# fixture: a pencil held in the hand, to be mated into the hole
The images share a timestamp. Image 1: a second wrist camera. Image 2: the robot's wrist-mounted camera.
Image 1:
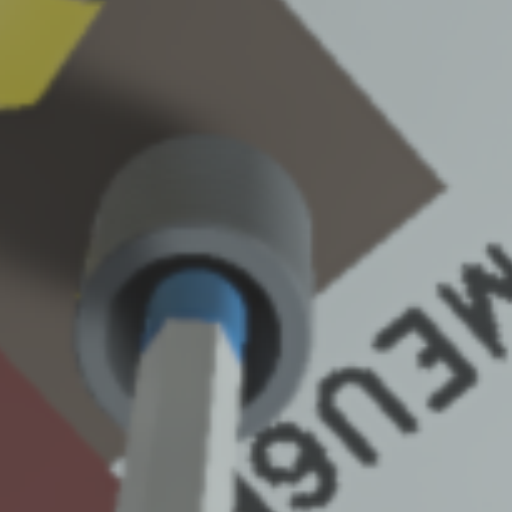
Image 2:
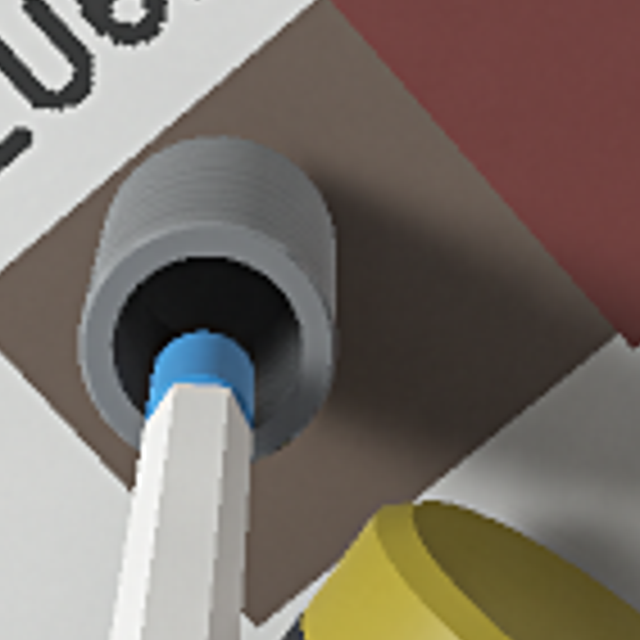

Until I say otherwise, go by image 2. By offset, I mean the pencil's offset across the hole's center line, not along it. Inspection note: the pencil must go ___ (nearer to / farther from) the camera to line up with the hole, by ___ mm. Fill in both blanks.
Nearer to, 2.0 mm
